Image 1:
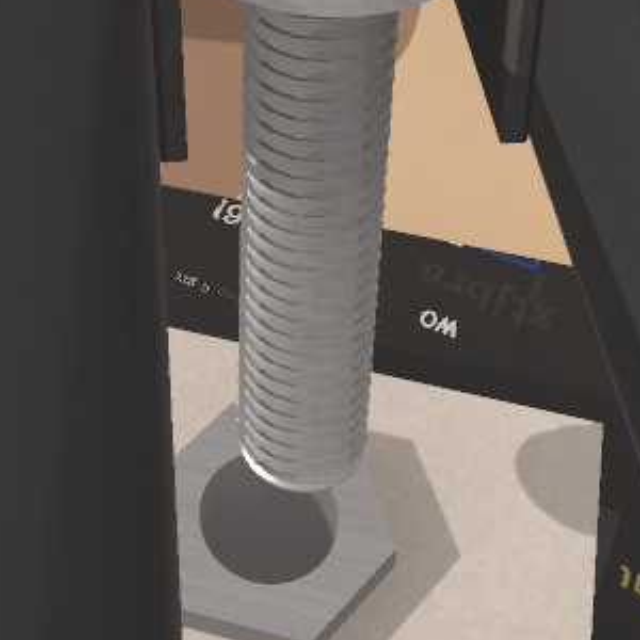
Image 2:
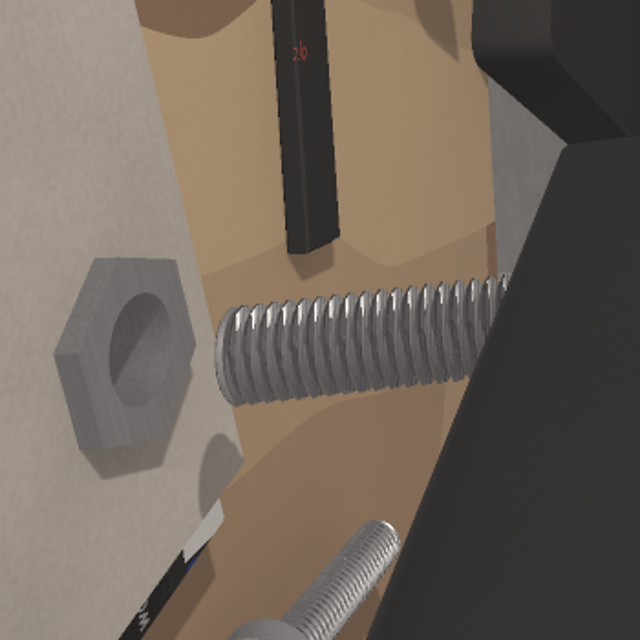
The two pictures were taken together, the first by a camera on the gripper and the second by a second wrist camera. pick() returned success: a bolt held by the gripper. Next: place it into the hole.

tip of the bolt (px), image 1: (301, 440)
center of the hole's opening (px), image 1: (268, 515)
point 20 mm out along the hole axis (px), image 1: (270, 371)
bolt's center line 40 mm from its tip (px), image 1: (320, 18)
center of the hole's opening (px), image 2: (141, 349)
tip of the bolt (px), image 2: (233, 356)
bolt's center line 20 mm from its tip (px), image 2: (425, 334)
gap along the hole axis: 9 mm
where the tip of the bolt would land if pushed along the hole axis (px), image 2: (155, 357)
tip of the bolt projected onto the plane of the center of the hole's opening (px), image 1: (299, 500)

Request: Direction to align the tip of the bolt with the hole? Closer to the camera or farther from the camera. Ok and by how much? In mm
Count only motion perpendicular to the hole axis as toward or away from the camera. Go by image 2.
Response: closer, 3 mm

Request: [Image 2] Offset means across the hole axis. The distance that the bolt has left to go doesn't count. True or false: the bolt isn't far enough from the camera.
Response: False

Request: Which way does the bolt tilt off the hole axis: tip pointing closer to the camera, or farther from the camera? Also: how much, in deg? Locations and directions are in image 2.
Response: closer, 7°

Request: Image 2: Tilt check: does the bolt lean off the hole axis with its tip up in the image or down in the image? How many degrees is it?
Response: down, 5°
